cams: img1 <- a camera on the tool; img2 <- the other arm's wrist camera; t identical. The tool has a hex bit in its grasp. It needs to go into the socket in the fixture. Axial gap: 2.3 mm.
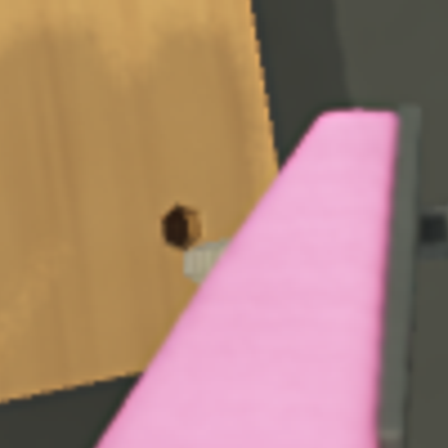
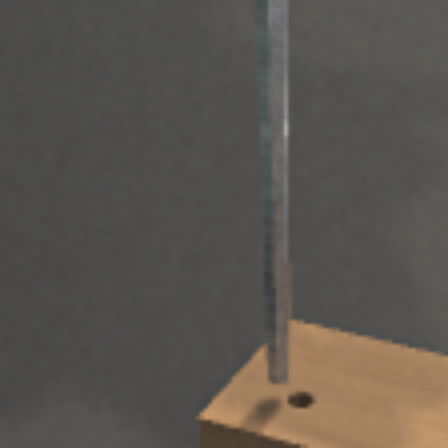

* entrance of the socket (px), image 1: (183, 227)
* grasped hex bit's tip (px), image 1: (199, 264)
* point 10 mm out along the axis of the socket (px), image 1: (222, 220)
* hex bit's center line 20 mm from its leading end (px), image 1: (284, 253)
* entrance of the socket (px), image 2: (301, 399)
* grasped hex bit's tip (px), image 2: (279, 378)
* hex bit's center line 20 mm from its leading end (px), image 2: (275, 227)
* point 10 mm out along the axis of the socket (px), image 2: (300, 328)
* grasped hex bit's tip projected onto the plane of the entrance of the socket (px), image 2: (279, 394)
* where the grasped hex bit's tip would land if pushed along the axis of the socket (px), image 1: (190, 265)
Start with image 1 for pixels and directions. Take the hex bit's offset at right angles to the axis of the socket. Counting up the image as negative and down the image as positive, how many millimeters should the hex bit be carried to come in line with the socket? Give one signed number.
-2.9 mm
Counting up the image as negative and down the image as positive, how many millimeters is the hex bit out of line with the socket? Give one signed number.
+2.9 mm
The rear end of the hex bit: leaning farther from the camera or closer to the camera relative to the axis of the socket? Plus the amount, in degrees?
0 degrees
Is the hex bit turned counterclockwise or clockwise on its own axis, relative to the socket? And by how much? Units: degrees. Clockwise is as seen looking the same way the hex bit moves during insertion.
Can't tell exactly from this view: probably between 23 degrees clockwise and 6 degrees counterclockwise. I'd look again from closer, or from another side.
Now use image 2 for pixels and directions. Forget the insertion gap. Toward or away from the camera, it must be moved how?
Toward the camera
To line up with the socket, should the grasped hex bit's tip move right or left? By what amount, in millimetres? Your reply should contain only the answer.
2.7 mm right
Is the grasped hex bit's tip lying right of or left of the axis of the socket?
left
